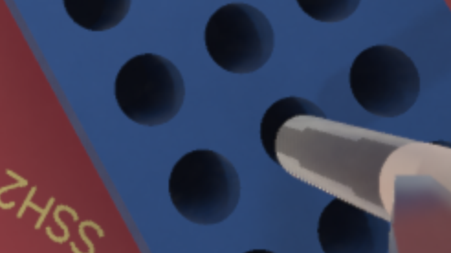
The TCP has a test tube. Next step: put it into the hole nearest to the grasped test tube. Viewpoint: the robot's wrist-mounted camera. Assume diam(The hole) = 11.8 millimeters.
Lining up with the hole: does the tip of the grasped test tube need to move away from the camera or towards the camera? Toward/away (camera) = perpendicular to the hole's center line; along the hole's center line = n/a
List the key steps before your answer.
Tip at (305, 147), hole at (295, 133)
Gap along the axis ≈ 9.6 mm
Pushed straight in, it lands at (285, 139)
Its miss has a component of 7.8 px towards the camera
Scale that way ≈ 6.21 px/mm
Offset = 7.8 / 6.21 = 1.3 mm
=> away

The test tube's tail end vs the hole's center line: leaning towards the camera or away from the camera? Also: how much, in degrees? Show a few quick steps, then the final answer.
If it were straight, the test tube would be seen about 19° from end-on
It's seen about 18° from end-on
Its tail end leans 19 - 18 = 1° towards the camera, so its tip points away from the camera
=> 1° towards

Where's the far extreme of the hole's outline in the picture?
(329, 145)

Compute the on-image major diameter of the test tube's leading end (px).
60

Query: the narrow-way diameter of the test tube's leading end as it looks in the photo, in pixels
55

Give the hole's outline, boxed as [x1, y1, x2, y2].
[260, 96, 331, 170]

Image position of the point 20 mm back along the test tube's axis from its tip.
(351, 163)

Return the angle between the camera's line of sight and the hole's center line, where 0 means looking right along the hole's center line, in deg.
19
